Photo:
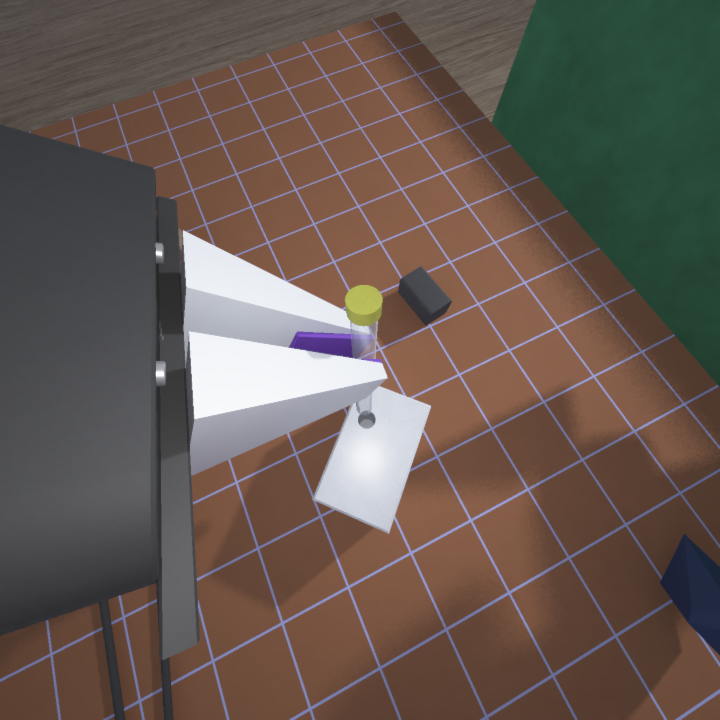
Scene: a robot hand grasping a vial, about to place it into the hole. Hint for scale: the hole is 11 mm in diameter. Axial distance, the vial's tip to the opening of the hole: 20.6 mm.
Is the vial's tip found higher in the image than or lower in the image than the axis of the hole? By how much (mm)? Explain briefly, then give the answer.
Tip at (364, 408), hole at (366, 419)
Gap along the axis ≈ 20.6 mm
Pushed straight in, it lands at (364, 413)
Its miss has a component of 6.2 px up in the image
Scale that way ≈ 1.6 px/mm
Offset = 6.2 / 1.6 = 3.9 mm
Answer: higher, 3.9 mm

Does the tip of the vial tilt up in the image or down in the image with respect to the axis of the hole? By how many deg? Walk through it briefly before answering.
Tip at (364, 408)
50 mm back along its center line: (364, 370)
If it were straight, that would be at (362, 389)
The difference has a component of 19.6 px up in the image
At about 2.34 px/mm, that's 19.6 / 2.34 = 8.4 mm
Its rear end leans asin(8.4 / 50) = 10° that way, so its tip points down in the image
Answer: down, 10°

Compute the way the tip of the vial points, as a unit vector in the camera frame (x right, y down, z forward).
[0.01, 0.45, 0.89]
